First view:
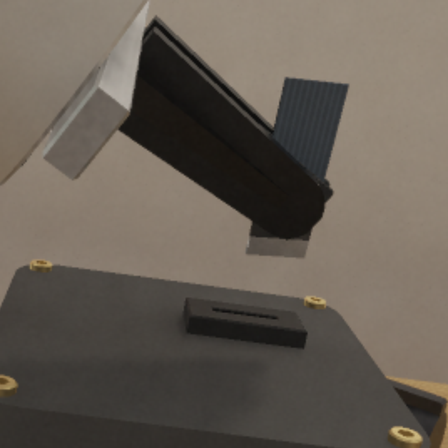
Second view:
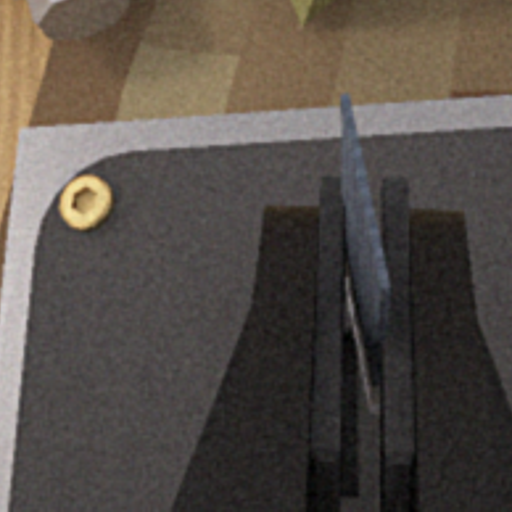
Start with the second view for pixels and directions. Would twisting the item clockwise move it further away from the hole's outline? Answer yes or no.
No
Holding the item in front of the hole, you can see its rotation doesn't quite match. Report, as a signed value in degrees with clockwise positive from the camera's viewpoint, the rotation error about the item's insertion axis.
-11 degrees
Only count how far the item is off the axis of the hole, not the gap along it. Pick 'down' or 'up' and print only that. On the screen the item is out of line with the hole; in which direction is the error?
up
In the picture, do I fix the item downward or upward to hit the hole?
Fix it downward in the picture.
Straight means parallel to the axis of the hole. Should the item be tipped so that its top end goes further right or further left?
left
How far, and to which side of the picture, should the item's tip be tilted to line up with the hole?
10° to the right
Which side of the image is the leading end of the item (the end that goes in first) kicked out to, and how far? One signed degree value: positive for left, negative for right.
10°
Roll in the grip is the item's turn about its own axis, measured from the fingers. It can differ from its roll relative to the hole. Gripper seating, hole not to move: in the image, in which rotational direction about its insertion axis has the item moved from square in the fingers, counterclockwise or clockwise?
Counterclockwise
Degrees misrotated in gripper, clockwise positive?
-12°
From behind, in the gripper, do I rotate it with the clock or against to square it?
with
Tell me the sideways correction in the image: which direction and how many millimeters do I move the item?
Left, 3.9 mm
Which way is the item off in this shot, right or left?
It's off to the right.
